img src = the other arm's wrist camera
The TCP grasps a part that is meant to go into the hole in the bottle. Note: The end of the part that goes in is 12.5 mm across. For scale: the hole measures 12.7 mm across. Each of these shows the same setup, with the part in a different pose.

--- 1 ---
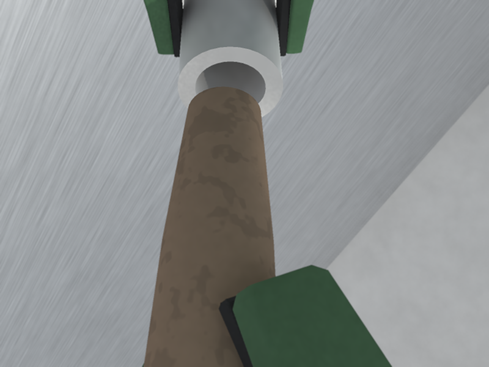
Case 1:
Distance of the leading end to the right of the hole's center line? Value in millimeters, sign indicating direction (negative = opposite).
-1.0
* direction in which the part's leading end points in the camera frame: [0.01, -0.79, 0.62]
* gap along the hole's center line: 20.1 mm

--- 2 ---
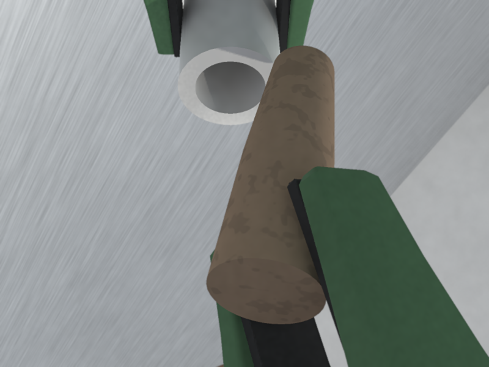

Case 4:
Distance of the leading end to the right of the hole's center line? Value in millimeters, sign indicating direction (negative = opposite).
12.4
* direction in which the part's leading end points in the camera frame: [0.17, -0.73, 0.66]
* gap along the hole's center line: 5.8 mm

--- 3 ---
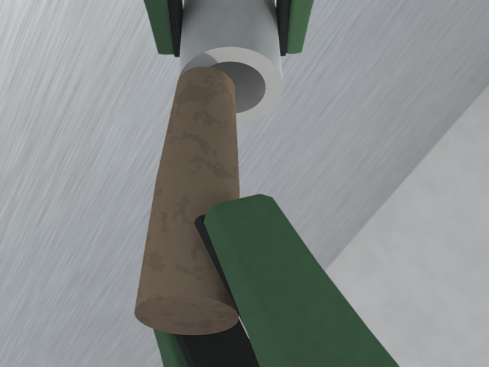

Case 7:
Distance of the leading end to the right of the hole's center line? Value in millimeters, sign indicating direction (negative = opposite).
-4.3
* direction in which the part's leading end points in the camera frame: [0.02, -0.81, 0.58]
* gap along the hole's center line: 2.8 mm

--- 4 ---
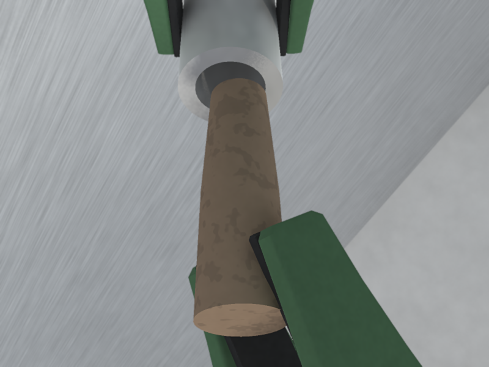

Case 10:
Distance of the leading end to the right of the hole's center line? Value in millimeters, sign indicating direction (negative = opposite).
1.4
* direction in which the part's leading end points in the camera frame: [-0.02, -0.83, 0.55]
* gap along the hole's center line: 1.5 mm

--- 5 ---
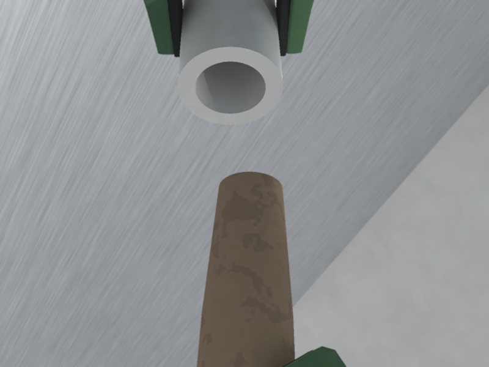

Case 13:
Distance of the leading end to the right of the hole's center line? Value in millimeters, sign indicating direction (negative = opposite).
3.0
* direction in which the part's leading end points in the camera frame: [0.03, -0.85, 0.53]
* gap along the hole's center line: 21.9 mm

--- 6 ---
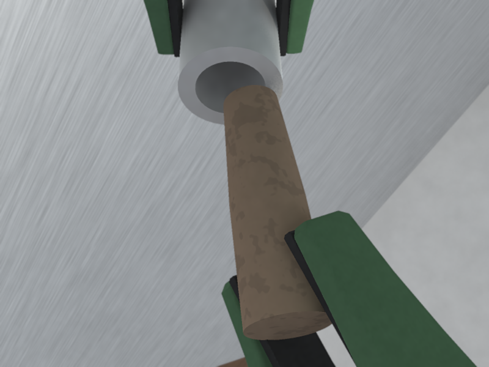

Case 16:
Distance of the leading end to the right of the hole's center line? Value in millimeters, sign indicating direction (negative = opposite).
3.6
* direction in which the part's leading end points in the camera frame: [-0.13, -0.85, 0.51]
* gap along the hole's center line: 1.4 mm

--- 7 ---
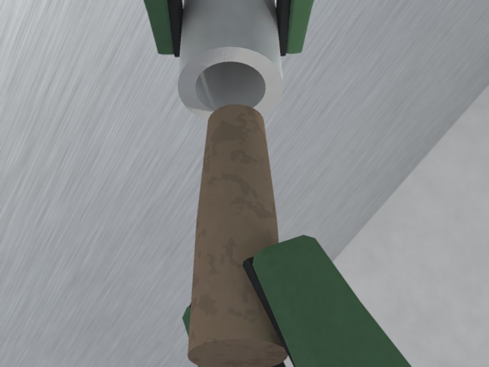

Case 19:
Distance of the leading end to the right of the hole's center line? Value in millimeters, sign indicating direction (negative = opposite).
0.9
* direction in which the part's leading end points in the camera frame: [-0.02, -0.81, 0.58]
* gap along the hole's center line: 6.1 mm

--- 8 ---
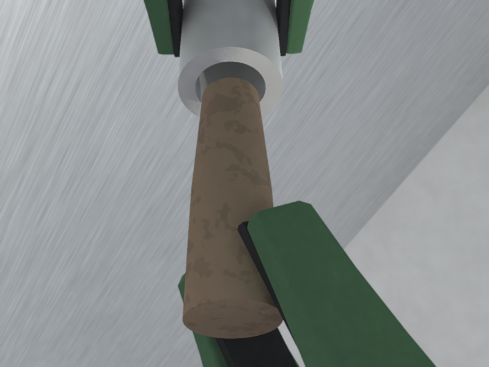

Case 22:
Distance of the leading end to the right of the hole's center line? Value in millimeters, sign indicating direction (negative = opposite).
0.0
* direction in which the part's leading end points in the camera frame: [-0.02, -0.80, 0.60]
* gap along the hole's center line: 2.5 mm
